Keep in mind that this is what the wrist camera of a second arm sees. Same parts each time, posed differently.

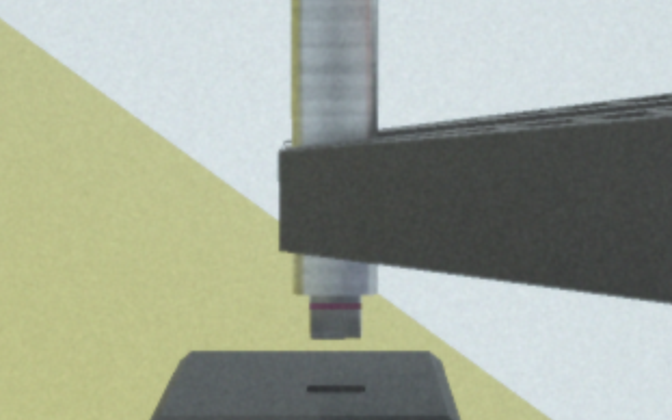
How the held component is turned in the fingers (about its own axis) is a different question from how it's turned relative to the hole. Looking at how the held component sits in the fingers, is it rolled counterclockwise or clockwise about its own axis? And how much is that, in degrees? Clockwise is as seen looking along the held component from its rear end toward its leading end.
0°

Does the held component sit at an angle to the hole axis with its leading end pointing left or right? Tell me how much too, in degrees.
0°

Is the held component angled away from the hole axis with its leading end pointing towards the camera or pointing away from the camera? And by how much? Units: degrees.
0°

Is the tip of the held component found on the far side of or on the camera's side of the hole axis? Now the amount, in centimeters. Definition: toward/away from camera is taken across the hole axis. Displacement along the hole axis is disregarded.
0.00 cm

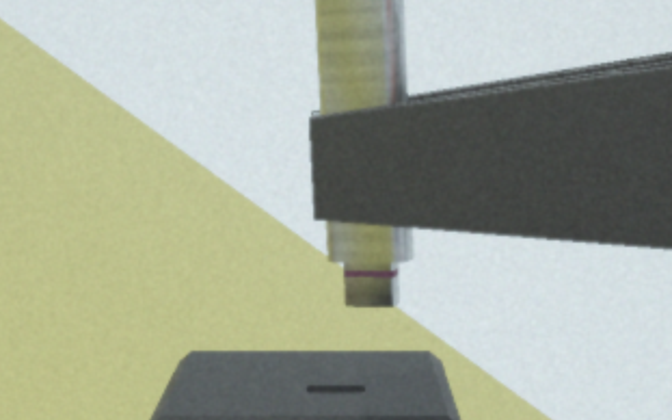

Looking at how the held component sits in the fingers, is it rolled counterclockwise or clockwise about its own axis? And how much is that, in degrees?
clockwise, 21°

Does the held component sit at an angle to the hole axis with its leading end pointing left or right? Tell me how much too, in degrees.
right, 3°

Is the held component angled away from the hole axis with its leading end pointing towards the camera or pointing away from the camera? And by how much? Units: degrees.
0°

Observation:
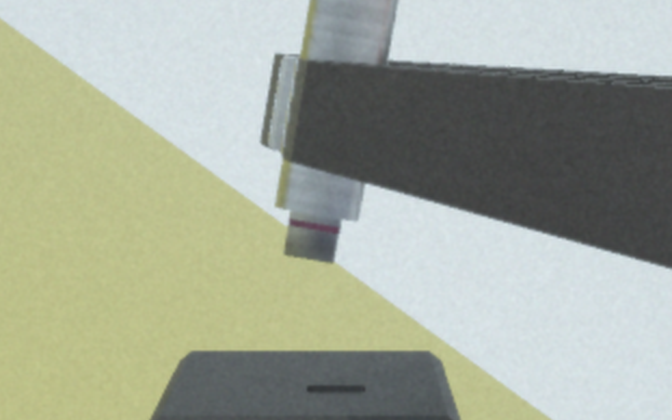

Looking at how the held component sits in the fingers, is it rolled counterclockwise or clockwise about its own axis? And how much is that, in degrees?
clockwise, 13°

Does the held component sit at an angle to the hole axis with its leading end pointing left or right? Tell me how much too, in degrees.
left, 10°

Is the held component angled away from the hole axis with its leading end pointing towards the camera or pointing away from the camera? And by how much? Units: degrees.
0°

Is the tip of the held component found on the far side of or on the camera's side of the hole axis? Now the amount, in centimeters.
far side, 0.07 cm

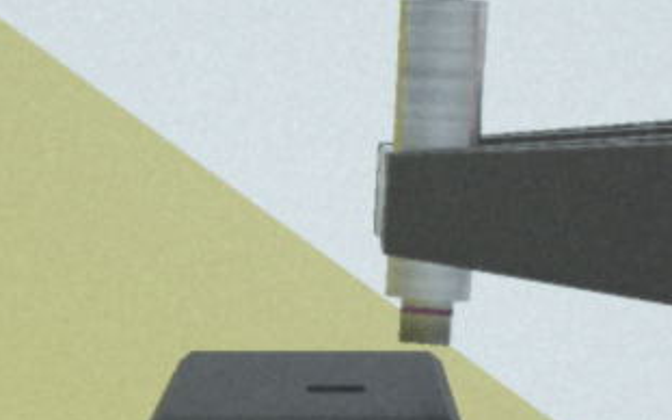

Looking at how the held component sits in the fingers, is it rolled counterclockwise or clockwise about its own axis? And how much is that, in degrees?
clockwise, 13°

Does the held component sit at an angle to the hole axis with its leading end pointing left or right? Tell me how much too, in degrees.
left, 3°

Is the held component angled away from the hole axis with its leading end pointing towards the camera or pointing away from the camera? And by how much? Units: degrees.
towards, 2°

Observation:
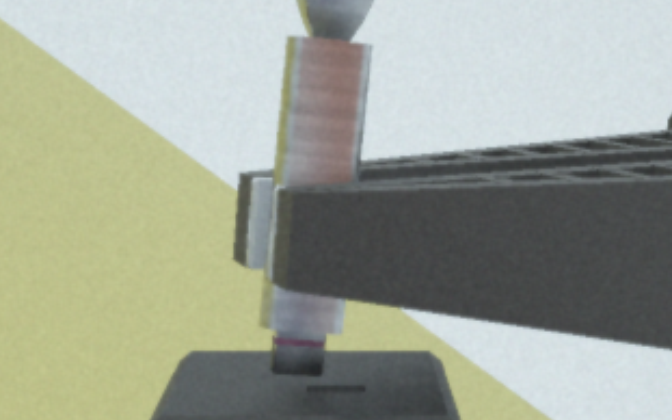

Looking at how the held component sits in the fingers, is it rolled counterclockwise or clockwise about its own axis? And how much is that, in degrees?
clockwise, 11°

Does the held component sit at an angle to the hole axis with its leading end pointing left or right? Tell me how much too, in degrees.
left, 6°

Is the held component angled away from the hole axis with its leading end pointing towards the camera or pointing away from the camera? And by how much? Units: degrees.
towards, 4°

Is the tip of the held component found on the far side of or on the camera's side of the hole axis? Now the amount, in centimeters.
far side, 0.17 cm

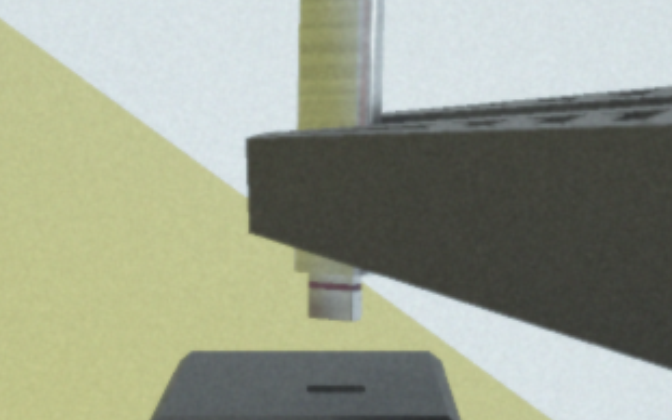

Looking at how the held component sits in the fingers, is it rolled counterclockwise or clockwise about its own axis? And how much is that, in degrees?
0°

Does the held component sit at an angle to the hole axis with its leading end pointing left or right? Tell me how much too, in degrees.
left, 2°

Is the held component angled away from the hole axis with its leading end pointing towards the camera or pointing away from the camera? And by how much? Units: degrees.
towards, 5°

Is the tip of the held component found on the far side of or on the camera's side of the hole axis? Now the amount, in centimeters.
0.00 cm

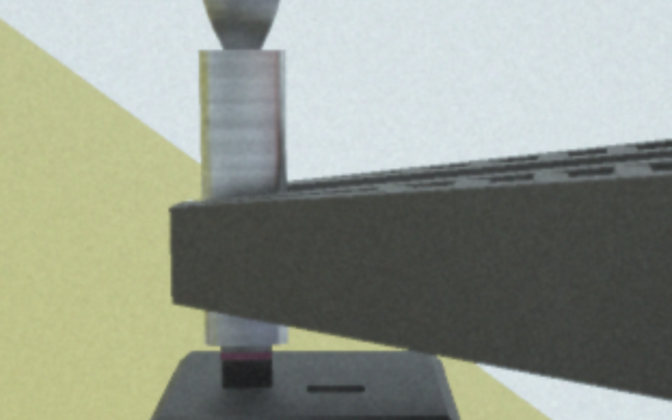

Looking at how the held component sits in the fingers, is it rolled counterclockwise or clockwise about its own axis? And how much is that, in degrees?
counterclockwise, 16°

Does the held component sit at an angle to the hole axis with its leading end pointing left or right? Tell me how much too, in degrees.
0°

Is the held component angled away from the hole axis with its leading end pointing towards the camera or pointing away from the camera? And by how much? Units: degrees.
0°

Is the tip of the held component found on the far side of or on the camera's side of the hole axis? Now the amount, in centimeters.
far side, 0.12 cm

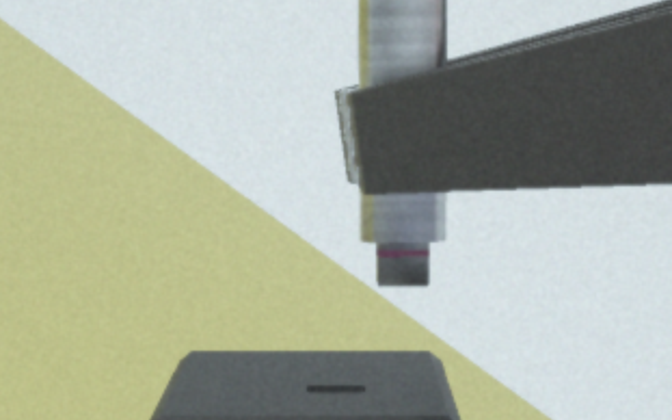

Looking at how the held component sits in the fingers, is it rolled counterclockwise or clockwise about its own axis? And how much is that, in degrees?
clockwise, 4°

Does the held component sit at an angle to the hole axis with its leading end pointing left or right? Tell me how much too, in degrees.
right, 1°

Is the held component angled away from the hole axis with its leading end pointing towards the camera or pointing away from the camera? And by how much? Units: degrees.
away, 2°
